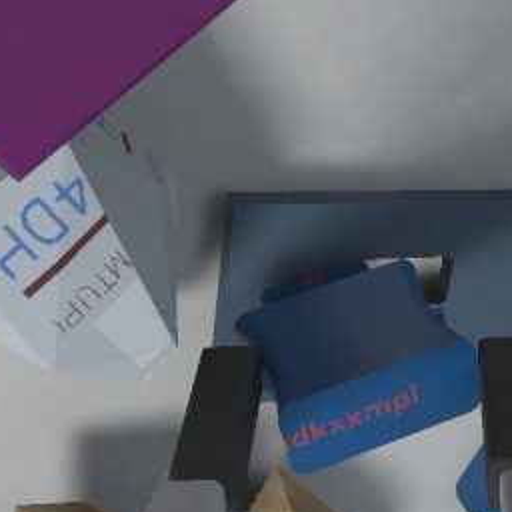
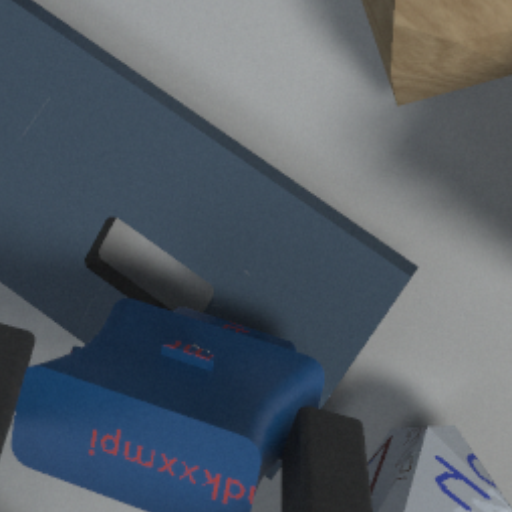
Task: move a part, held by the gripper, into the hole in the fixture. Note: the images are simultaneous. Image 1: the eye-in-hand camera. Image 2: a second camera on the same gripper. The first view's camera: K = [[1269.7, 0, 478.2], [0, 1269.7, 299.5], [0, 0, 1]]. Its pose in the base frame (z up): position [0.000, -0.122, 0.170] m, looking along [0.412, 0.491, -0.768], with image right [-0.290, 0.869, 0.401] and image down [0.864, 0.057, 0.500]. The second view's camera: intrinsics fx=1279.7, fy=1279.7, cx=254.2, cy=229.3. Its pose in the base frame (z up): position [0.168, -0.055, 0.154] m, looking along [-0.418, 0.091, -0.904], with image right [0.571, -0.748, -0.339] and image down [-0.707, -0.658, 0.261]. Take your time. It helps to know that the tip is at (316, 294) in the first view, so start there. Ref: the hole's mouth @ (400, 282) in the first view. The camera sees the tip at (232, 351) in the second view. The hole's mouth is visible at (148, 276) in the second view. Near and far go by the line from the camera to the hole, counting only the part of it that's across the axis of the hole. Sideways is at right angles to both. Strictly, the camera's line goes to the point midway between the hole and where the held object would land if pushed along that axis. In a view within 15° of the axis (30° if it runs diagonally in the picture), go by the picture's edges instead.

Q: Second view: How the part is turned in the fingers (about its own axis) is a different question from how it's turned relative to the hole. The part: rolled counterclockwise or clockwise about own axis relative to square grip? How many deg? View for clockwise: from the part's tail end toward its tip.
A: counterclockwise, 7°

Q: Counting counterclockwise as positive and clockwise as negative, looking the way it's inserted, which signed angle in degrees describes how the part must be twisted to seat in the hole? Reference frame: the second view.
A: -19°

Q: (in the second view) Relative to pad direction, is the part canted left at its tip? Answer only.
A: no

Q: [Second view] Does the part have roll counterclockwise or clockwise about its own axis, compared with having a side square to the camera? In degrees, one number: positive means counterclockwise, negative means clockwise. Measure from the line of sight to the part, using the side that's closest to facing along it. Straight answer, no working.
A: 30

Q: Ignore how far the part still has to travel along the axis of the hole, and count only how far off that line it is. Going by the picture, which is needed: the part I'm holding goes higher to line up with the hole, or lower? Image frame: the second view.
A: higher

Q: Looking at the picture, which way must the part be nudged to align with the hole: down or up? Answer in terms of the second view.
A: Up

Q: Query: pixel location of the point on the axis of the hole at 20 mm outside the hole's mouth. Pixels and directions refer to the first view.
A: (448, 348)

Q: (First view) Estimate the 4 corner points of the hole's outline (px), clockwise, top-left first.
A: (352, 260), (454, 256), (445, 303), (345, 309)

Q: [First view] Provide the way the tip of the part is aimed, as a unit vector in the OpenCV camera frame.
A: [-0.39, -0.50, 0.77]

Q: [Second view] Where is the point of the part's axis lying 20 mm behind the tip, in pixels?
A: (170, 412)

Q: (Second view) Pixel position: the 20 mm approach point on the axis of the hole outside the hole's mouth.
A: (78, 326)

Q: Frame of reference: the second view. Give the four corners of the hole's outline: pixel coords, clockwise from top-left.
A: (109, 212), (217, 289), (186, 339), (81, 264)

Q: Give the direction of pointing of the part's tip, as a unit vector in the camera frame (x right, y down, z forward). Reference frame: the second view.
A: [0.33, -0.27, 0.90]

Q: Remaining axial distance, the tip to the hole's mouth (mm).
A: 2.8 mm

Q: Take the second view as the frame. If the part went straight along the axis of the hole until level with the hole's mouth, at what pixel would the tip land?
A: (239, 343)

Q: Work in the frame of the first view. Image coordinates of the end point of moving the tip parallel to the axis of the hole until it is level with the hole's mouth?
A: (311, 285)

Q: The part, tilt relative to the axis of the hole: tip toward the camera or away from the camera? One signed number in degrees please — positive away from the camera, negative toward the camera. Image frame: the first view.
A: 0
